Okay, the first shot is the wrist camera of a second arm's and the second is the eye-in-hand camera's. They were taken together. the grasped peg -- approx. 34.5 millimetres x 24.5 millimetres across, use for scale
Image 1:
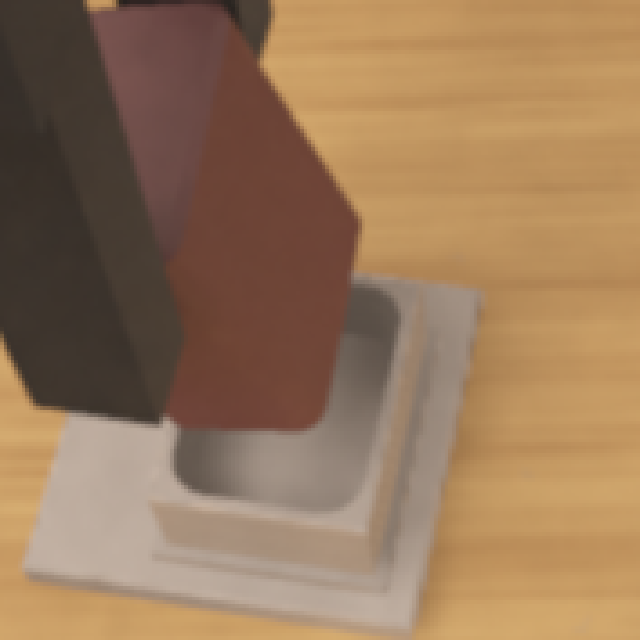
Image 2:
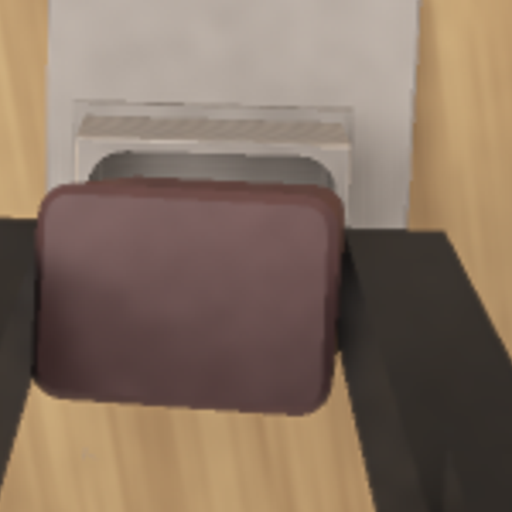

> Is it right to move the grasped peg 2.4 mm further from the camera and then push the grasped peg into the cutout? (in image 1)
No. That move goes the wrong way. Tilt the grasped peg's rear end 16° to the right, pivoting on its leading end. Move the grasped peg 2.4 mm nearer to the camera. Then guide it straight in.
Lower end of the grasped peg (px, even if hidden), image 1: (267, 320)
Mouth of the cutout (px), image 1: (287, 387)
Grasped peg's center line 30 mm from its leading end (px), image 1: (170, 207)
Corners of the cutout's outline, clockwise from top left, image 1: (222, 265), (407, 290), (357, 518), (162, 489)
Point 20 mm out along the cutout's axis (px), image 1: (269, 311)
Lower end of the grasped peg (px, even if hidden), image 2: (224, 264)
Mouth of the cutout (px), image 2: (210, 242)
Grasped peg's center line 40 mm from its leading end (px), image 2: (188, 292)
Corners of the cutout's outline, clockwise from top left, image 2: (87, 149), (338, 157), (330, 333), (84, 326)
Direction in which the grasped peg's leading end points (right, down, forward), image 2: [0.12, 0.08, 0.99]
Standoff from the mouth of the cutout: 14.5 mm
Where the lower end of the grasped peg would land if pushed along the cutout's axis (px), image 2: (222, 233)
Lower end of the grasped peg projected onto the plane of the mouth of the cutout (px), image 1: (280, 375)
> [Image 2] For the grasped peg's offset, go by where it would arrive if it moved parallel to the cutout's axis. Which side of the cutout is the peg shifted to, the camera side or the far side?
The camera side, 1.5 mm.
